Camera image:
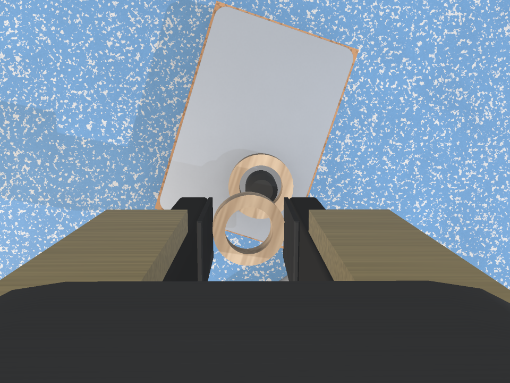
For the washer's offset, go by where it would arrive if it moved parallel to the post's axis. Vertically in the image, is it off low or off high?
Low
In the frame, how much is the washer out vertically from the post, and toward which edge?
12.8 mm, toward the bottom edge
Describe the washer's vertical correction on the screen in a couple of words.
Move it up
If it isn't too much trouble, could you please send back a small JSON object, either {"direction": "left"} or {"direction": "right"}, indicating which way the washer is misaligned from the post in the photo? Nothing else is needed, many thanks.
{"direction": "left"}
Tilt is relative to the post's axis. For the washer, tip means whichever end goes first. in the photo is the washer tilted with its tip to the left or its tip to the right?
left
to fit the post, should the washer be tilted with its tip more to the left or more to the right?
right
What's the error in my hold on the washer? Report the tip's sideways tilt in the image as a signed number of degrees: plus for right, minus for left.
-6°
